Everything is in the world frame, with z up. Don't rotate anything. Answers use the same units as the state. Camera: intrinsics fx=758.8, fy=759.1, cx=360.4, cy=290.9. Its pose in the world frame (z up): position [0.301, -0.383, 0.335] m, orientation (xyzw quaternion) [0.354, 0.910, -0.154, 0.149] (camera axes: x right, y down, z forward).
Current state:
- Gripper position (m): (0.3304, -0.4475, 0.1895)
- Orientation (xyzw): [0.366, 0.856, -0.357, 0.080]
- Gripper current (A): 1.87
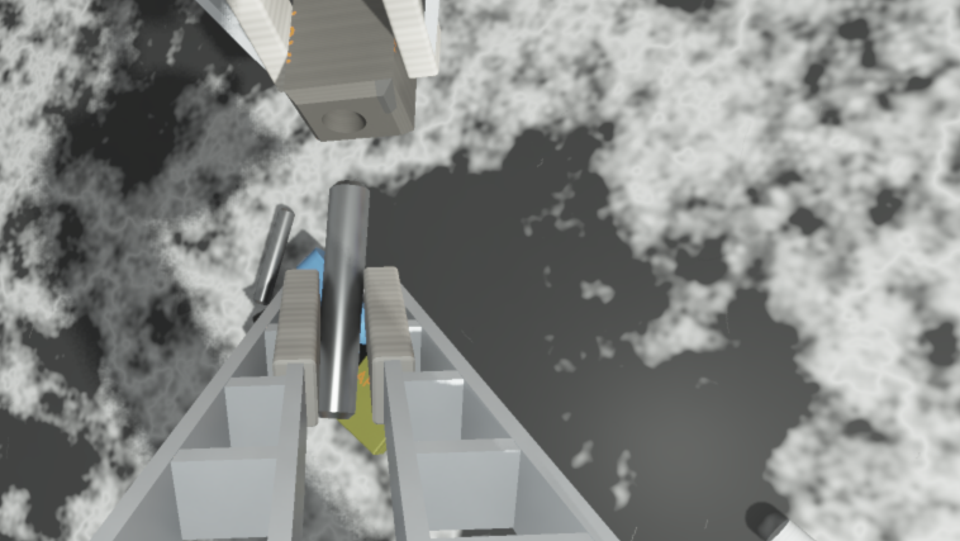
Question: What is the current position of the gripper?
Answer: (0.3304, -0.4475, 0.1895)
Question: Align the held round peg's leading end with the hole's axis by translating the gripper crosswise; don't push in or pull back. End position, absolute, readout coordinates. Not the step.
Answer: (0.3332, -0.4496, 0.1878)
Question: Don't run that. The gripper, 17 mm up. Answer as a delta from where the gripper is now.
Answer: (0.0000, 0.0000, 0.0170)
